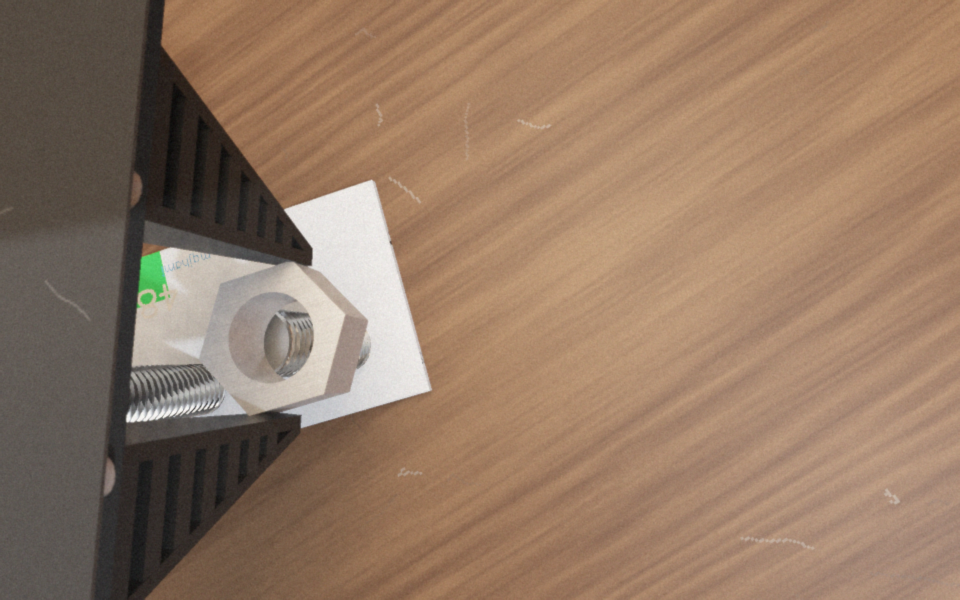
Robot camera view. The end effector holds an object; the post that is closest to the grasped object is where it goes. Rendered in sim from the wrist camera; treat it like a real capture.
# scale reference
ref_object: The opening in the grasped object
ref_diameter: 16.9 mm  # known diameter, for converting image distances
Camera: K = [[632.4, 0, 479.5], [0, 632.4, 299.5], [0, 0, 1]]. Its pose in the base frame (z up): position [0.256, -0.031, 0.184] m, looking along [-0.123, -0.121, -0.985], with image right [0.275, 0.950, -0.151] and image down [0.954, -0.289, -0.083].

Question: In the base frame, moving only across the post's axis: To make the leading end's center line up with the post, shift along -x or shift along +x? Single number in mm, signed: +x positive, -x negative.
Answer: -3.1
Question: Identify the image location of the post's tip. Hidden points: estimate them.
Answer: [257, 342]
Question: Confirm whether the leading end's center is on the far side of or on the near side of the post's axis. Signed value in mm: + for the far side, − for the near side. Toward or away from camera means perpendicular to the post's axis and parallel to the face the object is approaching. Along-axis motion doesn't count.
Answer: -11.7
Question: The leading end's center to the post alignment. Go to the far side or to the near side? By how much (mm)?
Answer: 11.7 mm to the far side
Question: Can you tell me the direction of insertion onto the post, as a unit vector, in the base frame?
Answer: [0.00, 0.00, -1.00]
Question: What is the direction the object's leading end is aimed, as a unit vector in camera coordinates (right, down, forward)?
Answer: [0.15, 0.12, 0.98]
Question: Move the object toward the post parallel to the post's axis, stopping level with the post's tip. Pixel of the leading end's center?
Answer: [309, 341]
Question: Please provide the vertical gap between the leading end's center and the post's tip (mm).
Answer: 3.5
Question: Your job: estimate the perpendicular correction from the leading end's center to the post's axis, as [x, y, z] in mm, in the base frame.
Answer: [-3.1, -11.3, 0.0]
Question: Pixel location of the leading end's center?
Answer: [302, 341]
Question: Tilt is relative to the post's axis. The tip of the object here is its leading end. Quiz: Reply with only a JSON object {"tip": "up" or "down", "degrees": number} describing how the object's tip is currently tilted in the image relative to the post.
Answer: {"tip": "down", "degrees": 2}
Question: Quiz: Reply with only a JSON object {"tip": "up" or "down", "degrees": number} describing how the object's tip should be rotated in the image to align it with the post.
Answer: {"tip": "up", "degrees": 2}
